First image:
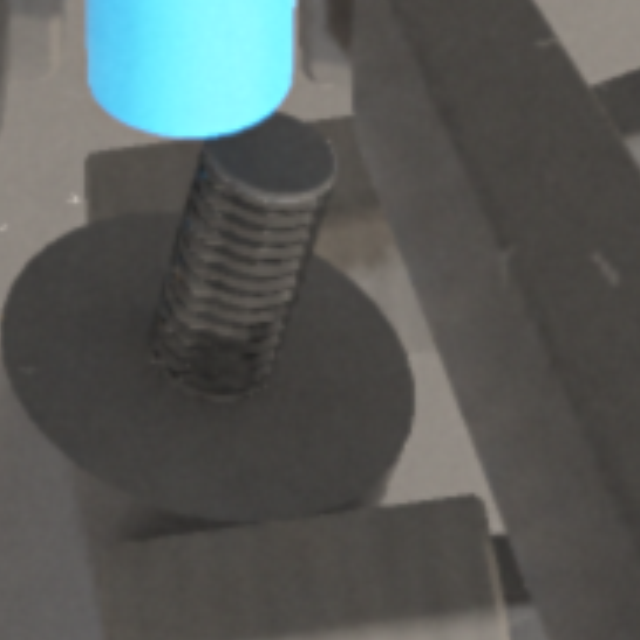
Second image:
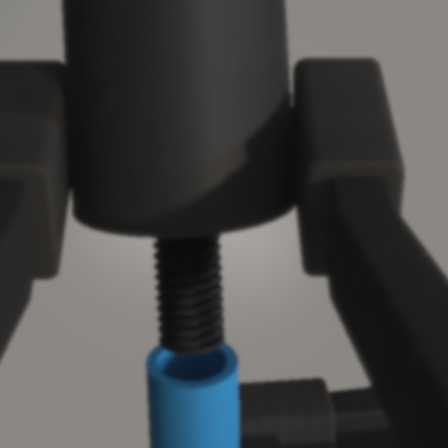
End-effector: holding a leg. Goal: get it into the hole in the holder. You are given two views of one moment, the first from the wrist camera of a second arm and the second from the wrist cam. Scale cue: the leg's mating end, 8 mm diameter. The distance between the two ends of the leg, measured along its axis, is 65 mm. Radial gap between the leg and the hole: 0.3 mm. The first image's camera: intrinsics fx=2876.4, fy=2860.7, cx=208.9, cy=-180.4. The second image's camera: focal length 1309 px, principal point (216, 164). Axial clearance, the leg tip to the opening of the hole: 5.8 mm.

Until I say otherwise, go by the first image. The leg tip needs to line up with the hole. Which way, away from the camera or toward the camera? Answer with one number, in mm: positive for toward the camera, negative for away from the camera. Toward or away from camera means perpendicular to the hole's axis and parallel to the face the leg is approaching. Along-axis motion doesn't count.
+0.2
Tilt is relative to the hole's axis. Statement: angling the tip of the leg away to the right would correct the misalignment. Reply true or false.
false
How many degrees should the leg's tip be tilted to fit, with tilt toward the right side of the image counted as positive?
-12°
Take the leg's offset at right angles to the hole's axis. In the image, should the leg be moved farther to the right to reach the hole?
No
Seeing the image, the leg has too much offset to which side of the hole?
The right
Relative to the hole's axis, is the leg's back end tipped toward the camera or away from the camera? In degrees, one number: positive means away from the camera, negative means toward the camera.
+1
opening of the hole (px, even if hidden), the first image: (189, 71)
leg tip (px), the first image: (272, 150)
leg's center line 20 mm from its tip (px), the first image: (198, 394)
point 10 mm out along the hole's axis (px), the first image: (188, 207)
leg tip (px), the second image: (192, 342)
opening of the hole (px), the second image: (192, 361)
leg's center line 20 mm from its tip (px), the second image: (183, 177)
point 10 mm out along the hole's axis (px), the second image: (190, 291)
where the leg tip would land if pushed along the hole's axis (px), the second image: (193, 384)
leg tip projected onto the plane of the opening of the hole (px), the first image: (274, 70)
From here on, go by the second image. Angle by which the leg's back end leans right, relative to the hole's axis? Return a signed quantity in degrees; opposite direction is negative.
-1
